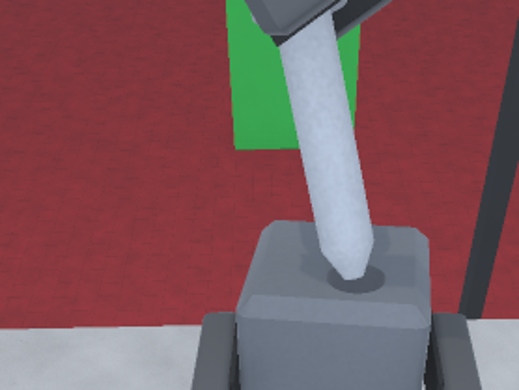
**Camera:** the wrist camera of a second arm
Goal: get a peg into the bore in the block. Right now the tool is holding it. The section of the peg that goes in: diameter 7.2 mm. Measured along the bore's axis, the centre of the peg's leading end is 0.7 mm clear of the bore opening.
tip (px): (353, 277)
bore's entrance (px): (356, 277)
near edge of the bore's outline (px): (355, 293)
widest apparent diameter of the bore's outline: 60 px
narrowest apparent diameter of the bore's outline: 30 px
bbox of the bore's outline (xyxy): [326, 262, 385, 293]
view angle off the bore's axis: 60°
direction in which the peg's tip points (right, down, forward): [0.21, 0.94, 0.25]
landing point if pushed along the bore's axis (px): (353, 282)
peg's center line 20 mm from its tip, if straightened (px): (361, 132)
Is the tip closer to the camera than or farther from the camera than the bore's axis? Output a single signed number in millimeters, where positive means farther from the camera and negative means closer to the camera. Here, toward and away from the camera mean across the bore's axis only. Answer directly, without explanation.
-1.2
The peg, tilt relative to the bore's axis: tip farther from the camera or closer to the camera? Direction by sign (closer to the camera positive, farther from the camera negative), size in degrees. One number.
22
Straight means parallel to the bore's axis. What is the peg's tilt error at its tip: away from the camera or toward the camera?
The tip is off by 22° toward the camera.
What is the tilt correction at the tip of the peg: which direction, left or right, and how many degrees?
Left, 14°
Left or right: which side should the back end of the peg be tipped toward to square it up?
Right
